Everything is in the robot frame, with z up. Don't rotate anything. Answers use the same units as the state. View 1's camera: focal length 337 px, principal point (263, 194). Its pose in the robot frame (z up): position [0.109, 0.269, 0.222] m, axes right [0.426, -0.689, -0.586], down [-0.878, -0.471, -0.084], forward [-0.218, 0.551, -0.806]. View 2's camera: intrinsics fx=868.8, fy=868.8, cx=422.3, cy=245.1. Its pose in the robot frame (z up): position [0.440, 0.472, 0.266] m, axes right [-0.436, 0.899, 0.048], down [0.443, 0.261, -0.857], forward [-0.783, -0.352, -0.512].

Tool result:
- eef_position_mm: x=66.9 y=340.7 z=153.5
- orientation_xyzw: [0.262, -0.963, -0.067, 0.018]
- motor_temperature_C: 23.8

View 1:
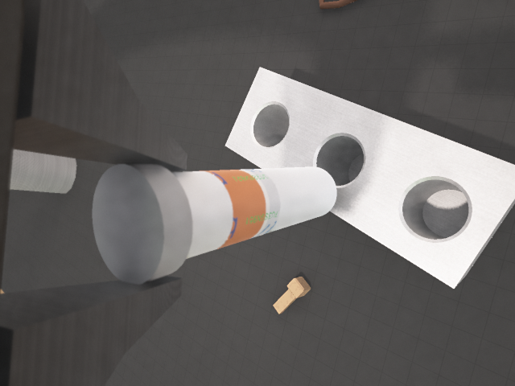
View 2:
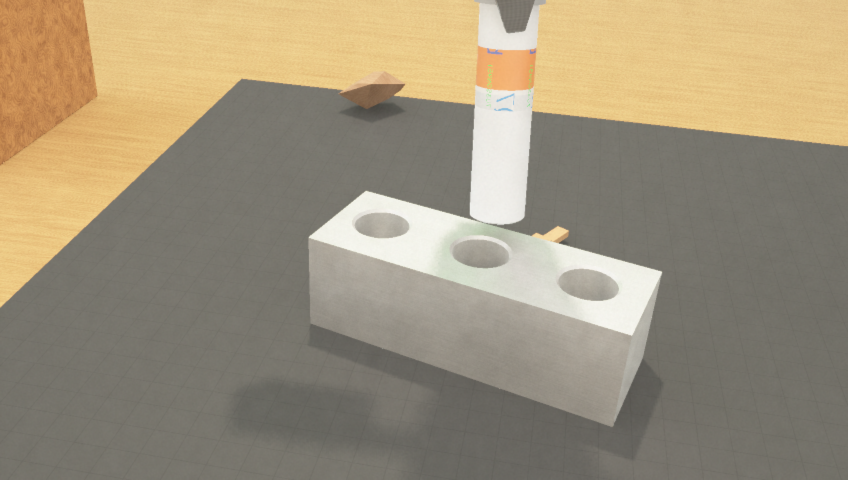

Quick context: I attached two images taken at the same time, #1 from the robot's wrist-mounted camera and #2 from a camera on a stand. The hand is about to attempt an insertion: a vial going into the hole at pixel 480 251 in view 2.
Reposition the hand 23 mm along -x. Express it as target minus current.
x=-23.0 y=0.0 z=0.0

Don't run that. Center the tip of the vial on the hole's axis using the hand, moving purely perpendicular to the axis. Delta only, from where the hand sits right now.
x=20.2 y=0.7 z=0.0
